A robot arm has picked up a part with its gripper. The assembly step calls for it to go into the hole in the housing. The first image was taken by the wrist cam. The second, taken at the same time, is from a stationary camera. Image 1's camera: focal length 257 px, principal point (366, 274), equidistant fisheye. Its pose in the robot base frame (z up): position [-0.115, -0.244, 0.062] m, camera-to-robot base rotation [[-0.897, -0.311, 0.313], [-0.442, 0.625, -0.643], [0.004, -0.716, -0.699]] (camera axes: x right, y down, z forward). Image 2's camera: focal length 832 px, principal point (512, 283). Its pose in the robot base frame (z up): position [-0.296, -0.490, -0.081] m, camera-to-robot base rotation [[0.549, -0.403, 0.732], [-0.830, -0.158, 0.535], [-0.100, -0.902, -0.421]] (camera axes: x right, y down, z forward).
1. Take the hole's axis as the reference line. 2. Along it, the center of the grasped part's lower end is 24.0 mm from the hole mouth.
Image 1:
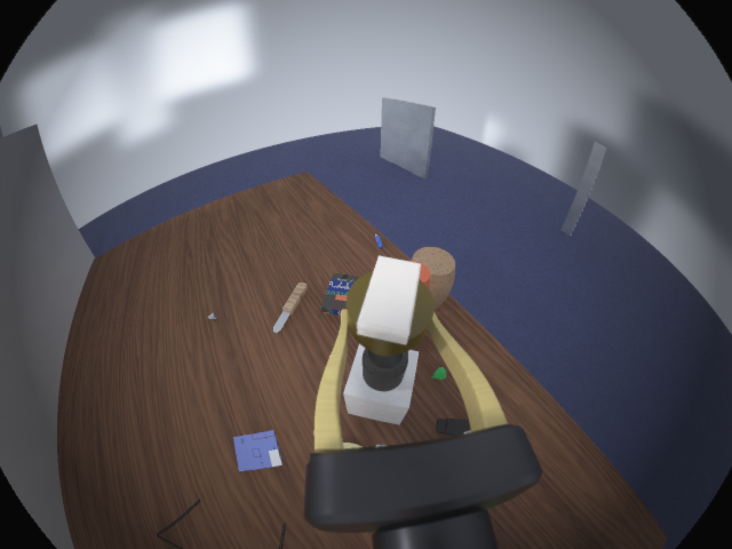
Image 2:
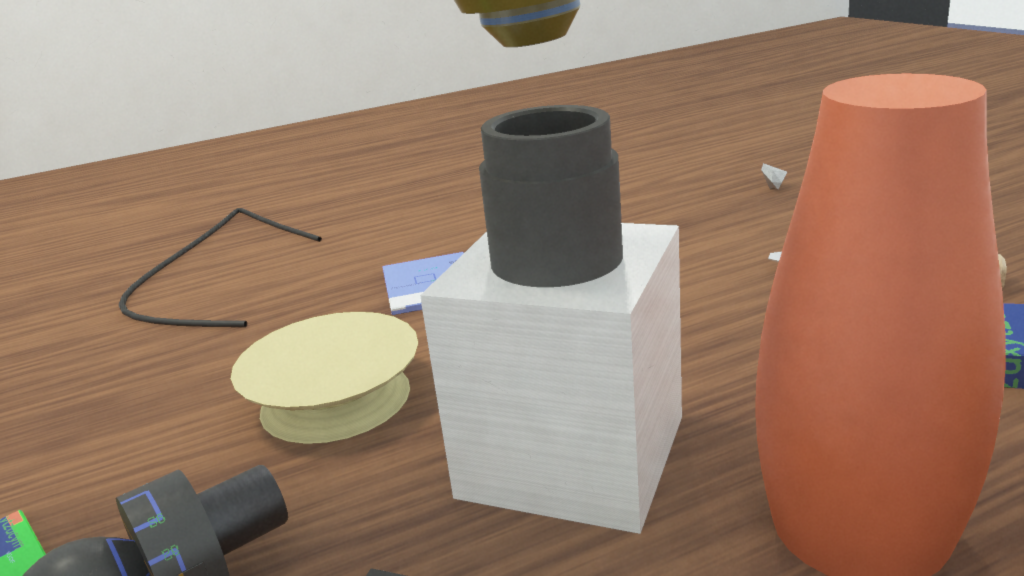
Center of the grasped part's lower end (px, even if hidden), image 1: (385, 339)
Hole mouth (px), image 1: (386, 351)
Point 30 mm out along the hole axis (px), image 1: (388, 334)
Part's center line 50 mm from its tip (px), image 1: (390, 306)
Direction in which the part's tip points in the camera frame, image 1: [-0.01, 0.65, 0.76]
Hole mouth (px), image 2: (544, 120)
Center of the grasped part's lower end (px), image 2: (534, 39)
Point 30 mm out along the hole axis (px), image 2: (536, 20)
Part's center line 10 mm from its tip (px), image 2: (528, 5)
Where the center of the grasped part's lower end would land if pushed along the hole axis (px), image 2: (541, 118)
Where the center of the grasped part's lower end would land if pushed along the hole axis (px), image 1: (383, 353)

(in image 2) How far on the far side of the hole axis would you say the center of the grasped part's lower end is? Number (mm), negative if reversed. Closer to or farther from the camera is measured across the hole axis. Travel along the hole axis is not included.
3.0

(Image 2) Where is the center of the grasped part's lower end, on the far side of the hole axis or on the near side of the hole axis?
Far side

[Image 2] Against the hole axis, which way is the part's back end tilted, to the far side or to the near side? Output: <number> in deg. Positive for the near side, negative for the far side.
0

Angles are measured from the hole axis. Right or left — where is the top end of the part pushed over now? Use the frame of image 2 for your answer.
It is pushed over to the left.

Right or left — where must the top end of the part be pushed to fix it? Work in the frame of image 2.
It must be pushed to the right.

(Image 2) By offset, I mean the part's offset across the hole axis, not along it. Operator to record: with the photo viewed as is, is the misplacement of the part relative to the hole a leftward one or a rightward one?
Leftward

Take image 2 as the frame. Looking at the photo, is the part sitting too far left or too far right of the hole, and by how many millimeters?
Too far left, 1.0 mm

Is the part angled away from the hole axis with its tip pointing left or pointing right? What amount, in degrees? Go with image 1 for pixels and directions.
Left, 1 degree
